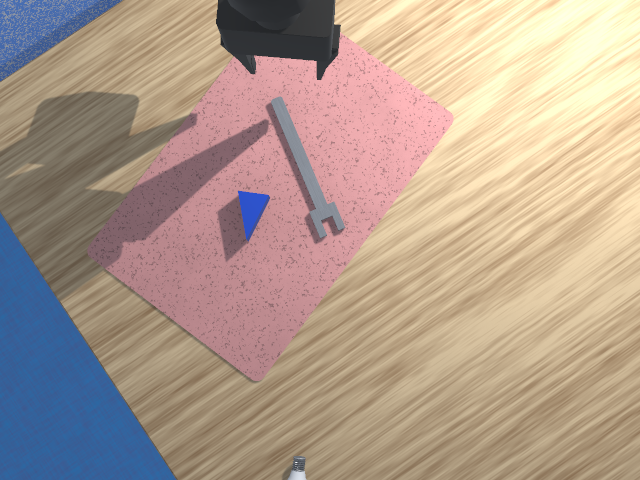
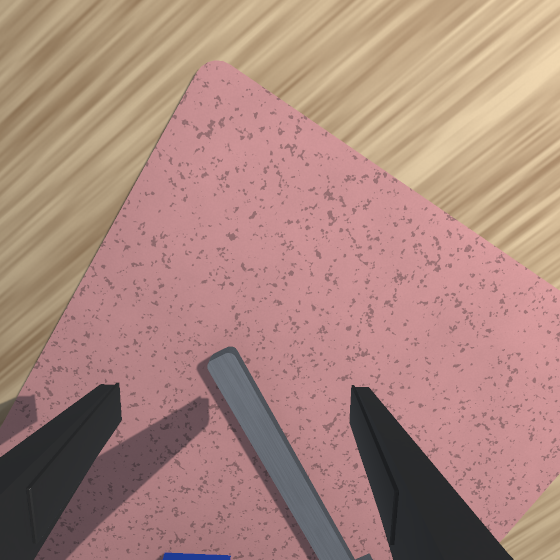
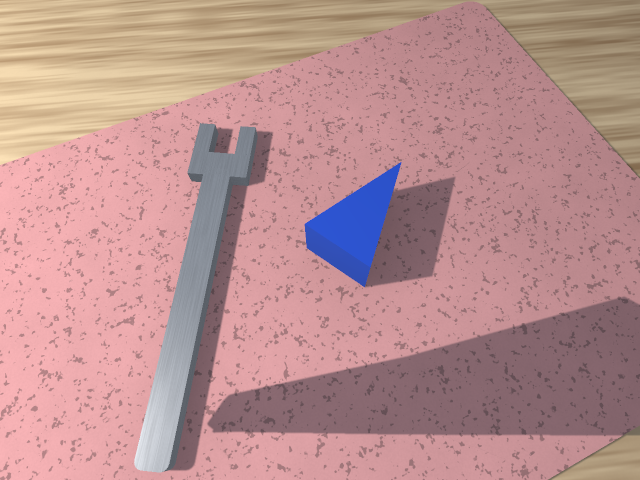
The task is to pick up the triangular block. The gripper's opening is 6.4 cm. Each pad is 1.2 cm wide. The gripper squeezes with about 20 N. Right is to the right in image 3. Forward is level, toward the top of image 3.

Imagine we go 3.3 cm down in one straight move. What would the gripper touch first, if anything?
Nothing
